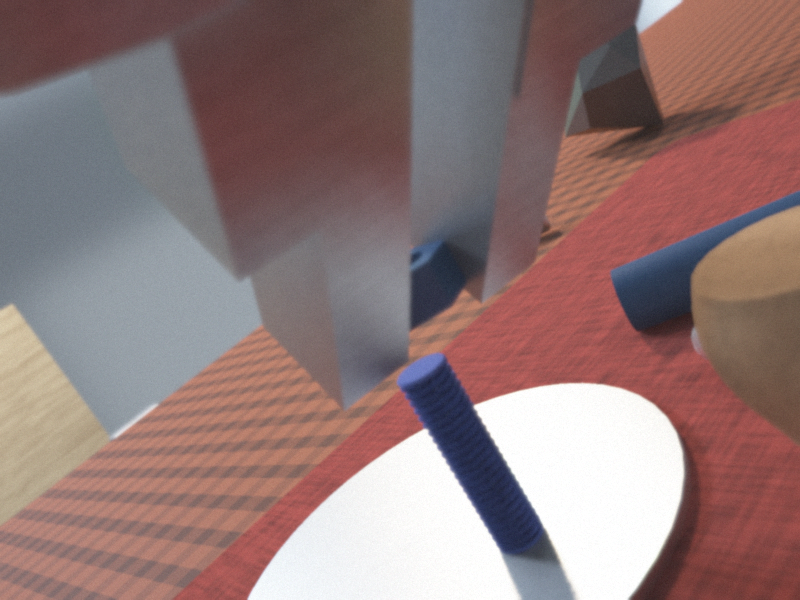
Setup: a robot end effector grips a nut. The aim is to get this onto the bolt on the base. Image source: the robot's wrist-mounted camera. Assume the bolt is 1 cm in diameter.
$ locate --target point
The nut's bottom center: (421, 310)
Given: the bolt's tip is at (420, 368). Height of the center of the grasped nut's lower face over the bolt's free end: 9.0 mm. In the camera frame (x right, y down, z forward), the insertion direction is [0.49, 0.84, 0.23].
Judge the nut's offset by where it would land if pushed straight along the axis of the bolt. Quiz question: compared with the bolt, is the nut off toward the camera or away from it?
Toward it
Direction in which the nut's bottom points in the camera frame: [0.49, 0.84, 0.23]
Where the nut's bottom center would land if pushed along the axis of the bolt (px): (447, 354)
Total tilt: 0 degrees
